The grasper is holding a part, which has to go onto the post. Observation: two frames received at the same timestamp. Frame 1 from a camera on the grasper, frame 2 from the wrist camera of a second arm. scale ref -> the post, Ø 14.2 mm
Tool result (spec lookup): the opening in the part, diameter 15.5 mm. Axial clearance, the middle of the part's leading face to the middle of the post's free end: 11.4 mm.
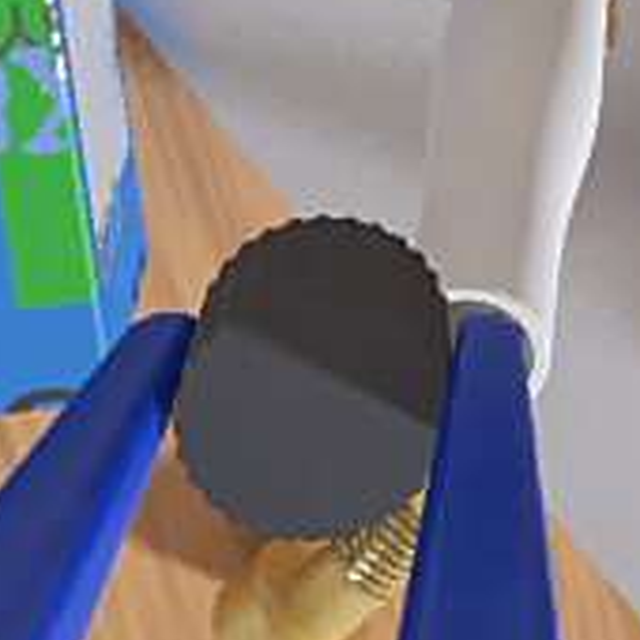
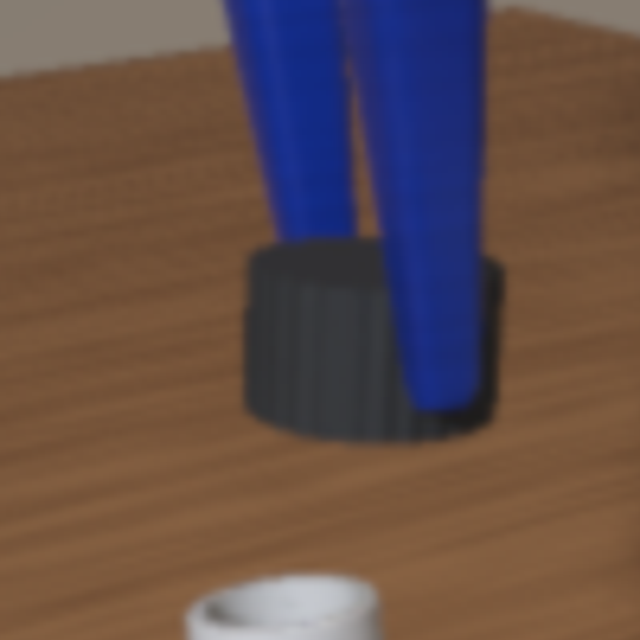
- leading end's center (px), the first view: x=325, y=330
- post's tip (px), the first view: x=469, y=355
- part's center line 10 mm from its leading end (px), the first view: x=314, y=406
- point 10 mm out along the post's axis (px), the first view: x=455, y=437
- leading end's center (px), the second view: x=370, y=407
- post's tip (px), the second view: x=282, y=602
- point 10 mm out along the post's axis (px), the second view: x=266, y=470
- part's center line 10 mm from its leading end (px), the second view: x=375, y=282
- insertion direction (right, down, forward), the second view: [0.10, 0.97, 0.24]
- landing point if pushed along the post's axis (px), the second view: x=384, y=547
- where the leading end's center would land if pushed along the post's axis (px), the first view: x=352, y=243

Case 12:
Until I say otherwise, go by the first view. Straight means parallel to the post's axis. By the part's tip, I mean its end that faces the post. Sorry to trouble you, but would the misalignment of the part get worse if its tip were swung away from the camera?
Yes

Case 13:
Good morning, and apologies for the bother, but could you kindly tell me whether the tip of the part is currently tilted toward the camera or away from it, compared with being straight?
Away

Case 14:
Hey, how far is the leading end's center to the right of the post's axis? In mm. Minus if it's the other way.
-12.3

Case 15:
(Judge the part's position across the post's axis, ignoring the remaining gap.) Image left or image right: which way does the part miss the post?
Image left

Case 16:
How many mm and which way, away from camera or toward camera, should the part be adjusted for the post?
8.6 mm away from the camera.

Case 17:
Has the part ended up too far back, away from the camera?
No

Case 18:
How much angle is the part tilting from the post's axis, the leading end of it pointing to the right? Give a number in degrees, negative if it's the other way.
-6

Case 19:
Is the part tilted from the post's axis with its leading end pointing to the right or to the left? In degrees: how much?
left, 6 degrees

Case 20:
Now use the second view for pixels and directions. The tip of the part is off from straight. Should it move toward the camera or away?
toward

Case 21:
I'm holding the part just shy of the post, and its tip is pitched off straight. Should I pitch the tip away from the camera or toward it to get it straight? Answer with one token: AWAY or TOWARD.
TOWARD
